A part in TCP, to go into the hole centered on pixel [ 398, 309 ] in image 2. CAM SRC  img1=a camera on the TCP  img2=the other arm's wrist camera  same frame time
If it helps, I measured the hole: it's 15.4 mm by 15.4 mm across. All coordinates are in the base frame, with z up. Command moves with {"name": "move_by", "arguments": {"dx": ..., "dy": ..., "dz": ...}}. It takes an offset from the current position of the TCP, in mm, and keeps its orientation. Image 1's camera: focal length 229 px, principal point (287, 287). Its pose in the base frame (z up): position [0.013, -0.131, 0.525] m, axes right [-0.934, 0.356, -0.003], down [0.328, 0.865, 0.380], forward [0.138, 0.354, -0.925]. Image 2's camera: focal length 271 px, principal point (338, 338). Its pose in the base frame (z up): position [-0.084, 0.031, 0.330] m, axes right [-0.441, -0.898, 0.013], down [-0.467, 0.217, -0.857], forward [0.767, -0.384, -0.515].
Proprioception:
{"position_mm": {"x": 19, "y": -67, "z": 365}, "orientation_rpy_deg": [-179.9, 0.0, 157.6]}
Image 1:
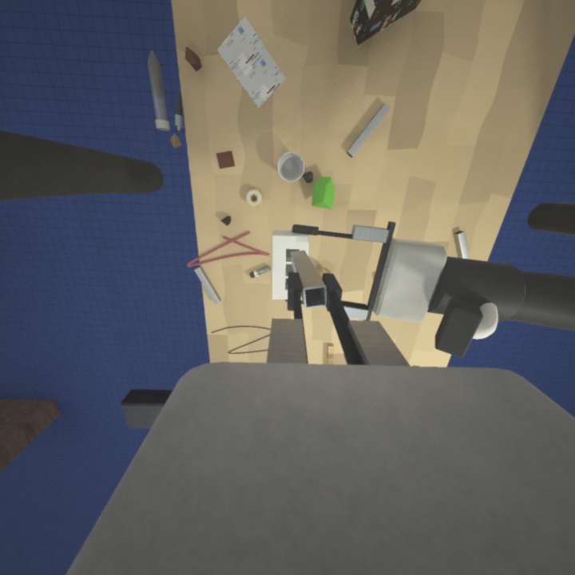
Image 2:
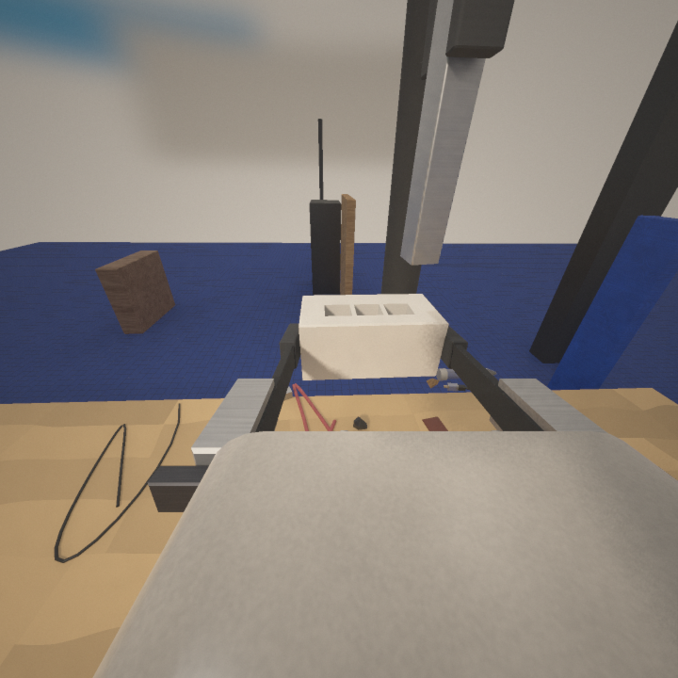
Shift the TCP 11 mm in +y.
{"name": "move_by", "arguments": {"dx": 0, "dy": 11, "dz": 0}}
